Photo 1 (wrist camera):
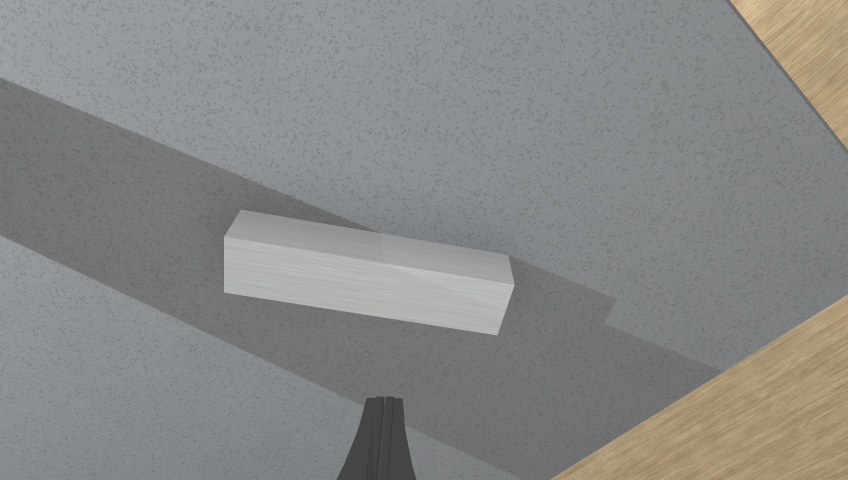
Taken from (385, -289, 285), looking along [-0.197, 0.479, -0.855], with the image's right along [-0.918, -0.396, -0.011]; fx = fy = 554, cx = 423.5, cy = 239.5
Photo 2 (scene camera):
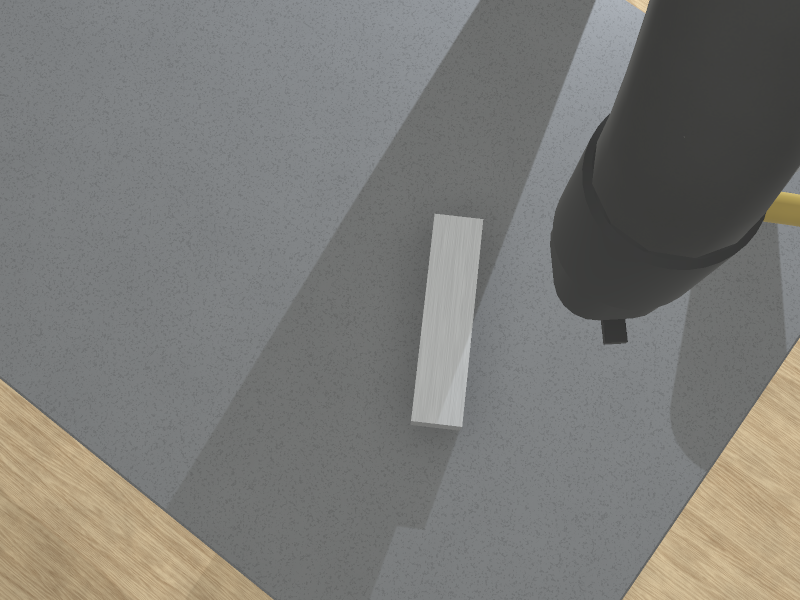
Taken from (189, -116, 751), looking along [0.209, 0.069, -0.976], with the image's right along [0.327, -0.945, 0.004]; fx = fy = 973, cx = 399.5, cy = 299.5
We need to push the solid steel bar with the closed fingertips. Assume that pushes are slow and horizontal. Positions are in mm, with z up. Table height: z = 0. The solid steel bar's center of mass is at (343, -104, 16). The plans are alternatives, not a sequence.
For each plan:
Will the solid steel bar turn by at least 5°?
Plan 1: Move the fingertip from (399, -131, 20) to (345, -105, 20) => Yes
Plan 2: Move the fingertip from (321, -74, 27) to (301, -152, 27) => Yes
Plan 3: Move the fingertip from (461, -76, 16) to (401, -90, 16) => No
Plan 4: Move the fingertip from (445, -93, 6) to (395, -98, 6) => No
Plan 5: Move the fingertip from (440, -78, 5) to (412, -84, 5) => No
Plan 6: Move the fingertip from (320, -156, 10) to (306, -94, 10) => Yes
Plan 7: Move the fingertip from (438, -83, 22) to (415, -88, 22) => No
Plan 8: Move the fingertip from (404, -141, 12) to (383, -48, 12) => Yes
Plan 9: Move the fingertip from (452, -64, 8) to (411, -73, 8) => No
